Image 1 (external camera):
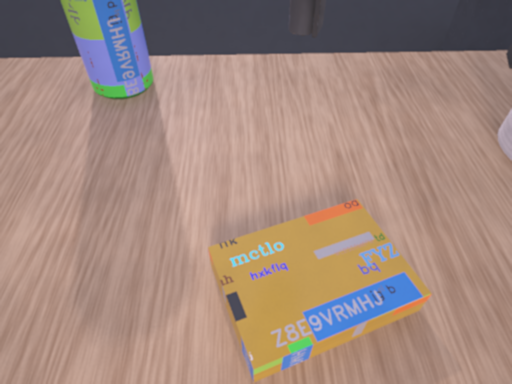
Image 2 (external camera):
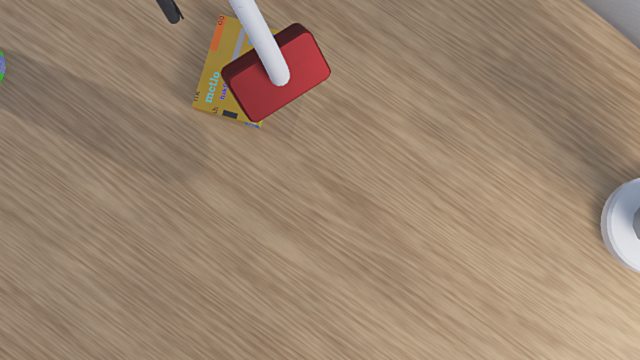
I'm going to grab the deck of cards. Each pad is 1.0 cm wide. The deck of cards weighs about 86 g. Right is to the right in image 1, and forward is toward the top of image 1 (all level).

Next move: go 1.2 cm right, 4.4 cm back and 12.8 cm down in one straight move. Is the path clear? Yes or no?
No
